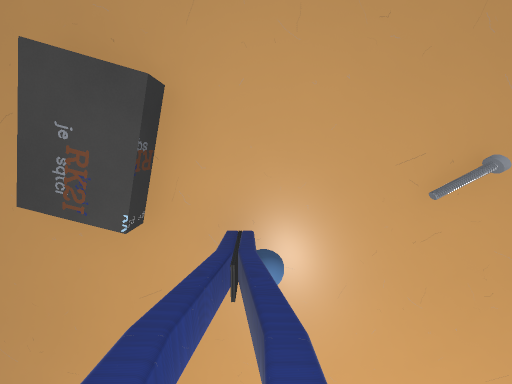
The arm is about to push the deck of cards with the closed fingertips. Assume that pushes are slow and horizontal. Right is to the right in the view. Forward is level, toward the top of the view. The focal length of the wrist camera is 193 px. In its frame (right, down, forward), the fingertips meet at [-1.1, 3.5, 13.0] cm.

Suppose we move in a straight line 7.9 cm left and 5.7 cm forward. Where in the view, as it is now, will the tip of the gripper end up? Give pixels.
[111, 158]

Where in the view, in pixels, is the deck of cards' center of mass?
[91, 145]

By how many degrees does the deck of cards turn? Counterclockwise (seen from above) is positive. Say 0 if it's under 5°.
0
